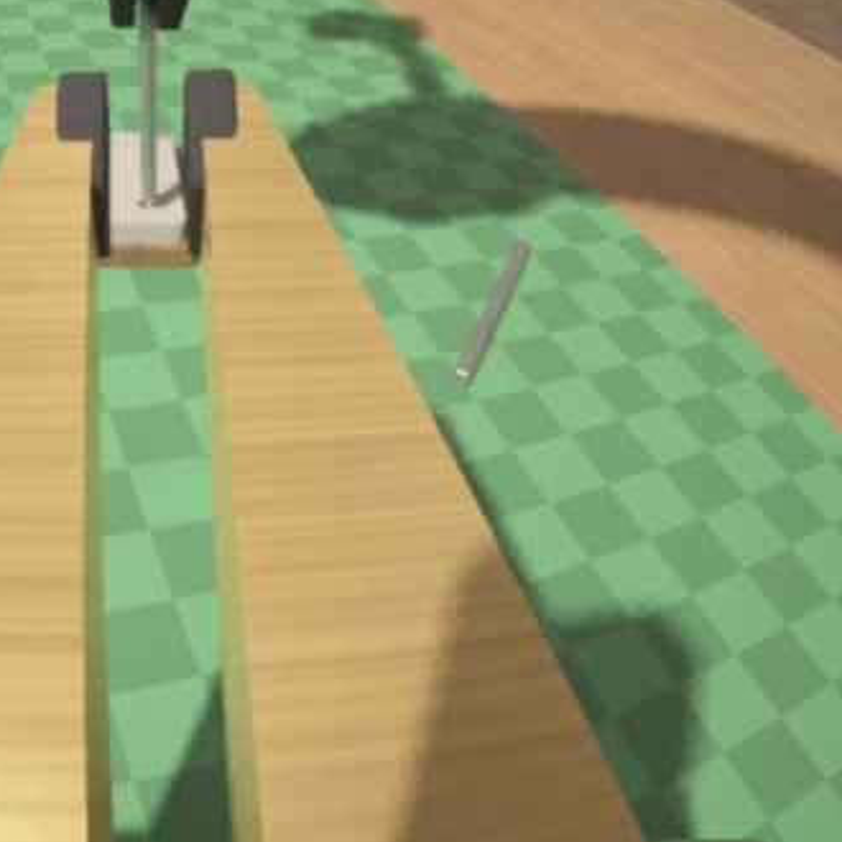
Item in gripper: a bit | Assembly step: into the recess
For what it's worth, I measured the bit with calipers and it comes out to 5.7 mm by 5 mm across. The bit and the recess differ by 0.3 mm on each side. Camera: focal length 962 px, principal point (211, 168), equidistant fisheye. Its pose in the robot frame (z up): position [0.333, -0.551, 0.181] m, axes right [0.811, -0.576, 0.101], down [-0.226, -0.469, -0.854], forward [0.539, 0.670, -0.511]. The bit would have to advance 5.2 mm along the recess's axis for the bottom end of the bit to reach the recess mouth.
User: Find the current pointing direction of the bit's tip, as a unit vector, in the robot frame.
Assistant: [0.07, -0.03, -1.00]
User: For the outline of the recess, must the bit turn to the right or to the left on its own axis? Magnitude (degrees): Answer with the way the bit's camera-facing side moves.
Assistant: Unclear from this view: probably between 12 deg left and 48 deg right. I'd look again from closer, or from another side.
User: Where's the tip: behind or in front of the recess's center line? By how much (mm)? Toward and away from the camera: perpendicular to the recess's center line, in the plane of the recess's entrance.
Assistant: in front, 4 mm
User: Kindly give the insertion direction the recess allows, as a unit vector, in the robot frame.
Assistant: [0.00, 0.00, -1.00]
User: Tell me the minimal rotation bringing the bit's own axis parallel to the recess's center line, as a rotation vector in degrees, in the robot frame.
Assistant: [2, 4, 0]
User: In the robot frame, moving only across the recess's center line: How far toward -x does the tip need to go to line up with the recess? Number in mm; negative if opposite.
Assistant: -2
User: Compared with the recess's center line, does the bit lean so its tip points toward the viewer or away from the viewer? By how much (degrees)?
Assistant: away, 1 deg
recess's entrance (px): (147, 202)
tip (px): (149, 195)
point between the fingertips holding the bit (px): (145, 13)
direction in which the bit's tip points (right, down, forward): [-0.03, 0.85, 0.53]
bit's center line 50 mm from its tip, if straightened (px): (161, 47)
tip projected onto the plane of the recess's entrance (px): (148, 209)
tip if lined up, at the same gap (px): (148, 188)
